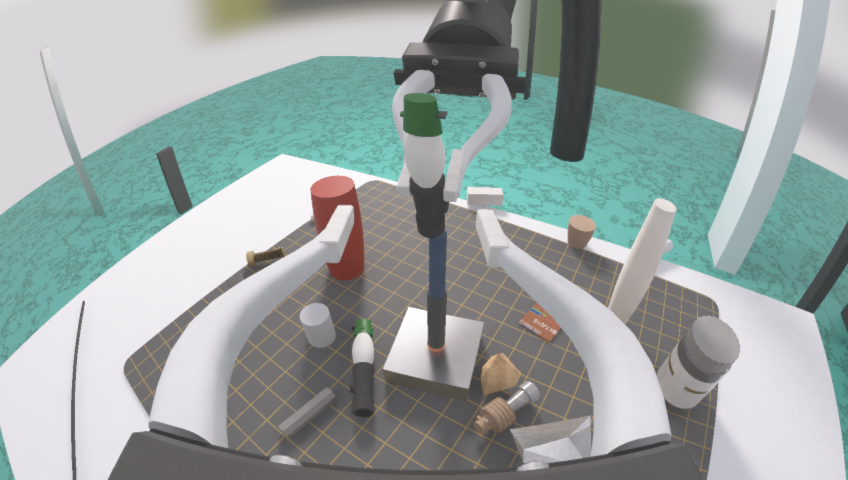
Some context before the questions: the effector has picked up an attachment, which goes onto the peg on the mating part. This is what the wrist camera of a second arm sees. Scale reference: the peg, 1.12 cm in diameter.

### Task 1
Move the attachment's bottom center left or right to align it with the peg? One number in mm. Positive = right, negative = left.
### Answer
4.1

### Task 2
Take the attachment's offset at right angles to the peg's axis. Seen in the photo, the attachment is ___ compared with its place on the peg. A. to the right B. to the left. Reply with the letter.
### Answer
B

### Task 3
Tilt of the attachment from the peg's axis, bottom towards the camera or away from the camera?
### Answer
away

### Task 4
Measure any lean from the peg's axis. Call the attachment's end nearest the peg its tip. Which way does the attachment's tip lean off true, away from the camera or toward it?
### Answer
Away

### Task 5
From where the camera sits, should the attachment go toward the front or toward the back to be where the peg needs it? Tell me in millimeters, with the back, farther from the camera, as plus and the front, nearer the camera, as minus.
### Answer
+1.9 mm
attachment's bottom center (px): [431, 226]
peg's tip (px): [437, 233]
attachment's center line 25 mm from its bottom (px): [428, 200]
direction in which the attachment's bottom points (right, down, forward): [0.06, 0.53, 0.85]
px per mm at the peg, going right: 1.6
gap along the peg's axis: 6.4 mm
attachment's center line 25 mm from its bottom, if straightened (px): [431, 190]
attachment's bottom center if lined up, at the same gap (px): [438, 224]
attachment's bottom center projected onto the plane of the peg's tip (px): [431, 235]
